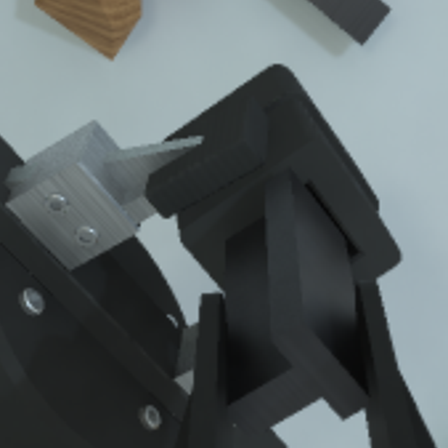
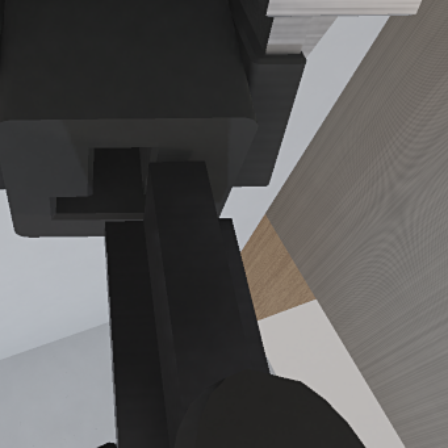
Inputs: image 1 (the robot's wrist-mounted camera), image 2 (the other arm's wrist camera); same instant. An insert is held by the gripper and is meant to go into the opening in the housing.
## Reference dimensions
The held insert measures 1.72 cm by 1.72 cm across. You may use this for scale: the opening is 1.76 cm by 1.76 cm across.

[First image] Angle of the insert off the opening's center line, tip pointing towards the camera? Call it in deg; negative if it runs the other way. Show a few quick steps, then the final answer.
If it were straight, the insert would be seen about 27° from end-on
It's seen about 30° from end-on
Its tail end leans 30 - 27 = 3° farther from the camera, so its tip points closer to the camera
Answer: 3
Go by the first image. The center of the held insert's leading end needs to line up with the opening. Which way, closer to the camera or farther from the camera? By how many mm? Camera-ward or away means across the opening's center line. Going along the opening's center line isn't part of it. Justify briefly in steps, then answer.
The first image: tip at [277, 228], opening at [295, 247]
The second image: tip at [170, 204], opening at [119, 187]
Let g be the gap along the axis, d the offset away from the first image's camera, and s the offset to the right in the first image
s ≈ -1.8 mm
In the first image it looks -4.3 mm out along the axis: 0.47 g + 0.88 d + 0.01 s = -4.3
In the second image it looks 2.7 mm out along the axis: 0.87 g - 0.17 d + 0.47 s = 2.7
Solving: g = 2.8 mm, d = -6.4 mm
Answer: Farther, 6.4 mm
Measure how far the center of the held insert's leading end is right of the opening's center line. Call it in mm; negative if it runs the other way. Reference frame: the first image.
-1.8
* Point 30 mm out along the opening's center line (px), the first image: [329, 332]
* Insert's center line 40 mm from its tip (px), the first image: [286, 370]
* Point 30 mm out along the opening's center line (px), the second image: [135, 437]
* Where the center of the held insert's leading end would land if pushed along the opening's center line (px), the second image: [168, 186]
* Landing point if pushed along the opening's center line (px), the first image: [274, 221]
